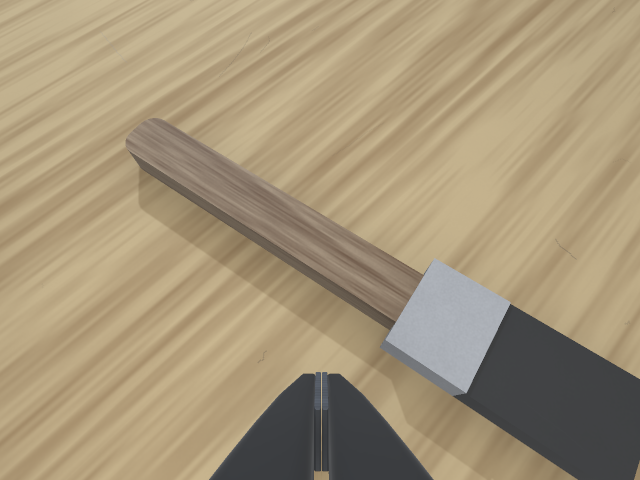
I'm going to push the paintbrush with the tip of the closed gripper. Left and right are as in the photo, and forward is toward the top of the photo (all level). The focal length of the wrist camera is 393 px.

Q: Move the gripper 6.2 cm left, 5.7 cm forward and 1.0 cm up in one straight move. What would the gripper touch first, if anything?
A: Nothing
